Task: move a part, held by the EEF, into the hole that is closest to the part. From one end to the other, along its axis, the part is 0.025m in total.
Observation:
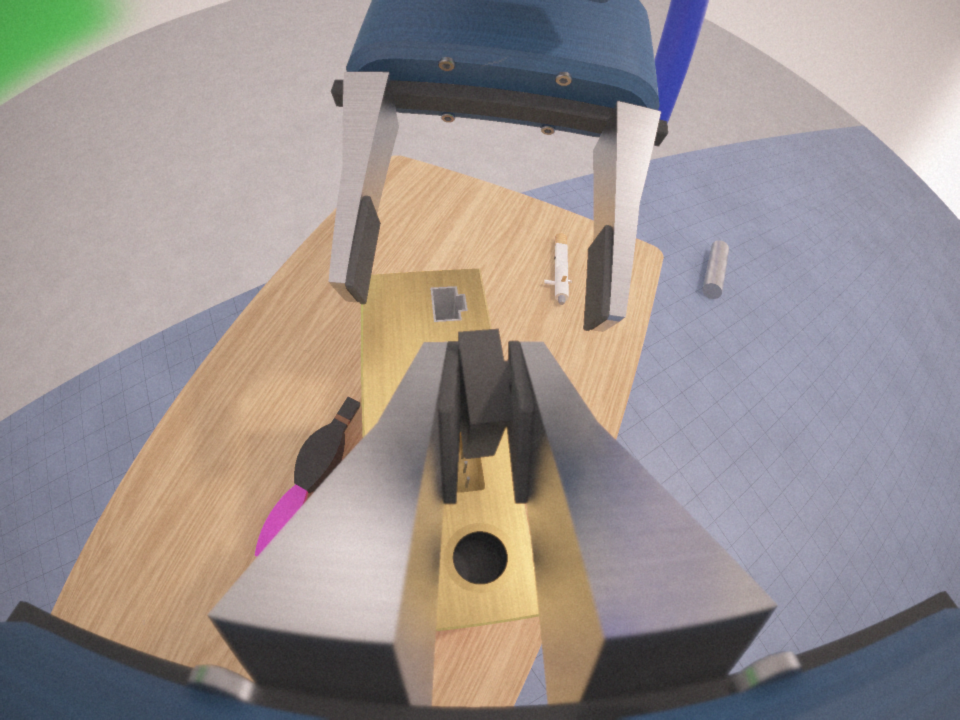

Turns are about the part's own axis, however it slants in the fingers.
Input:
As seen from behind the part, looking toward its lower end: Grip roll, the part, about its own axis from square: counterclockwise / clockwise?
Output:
Counterclockwise

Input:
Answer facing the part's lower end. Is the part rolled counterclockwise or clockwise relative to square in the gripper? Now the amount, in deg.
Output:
Clockwise, 8 degrees

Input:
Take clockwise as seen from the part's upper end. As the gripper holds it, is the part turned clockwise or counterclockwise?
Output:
Counterclockwise
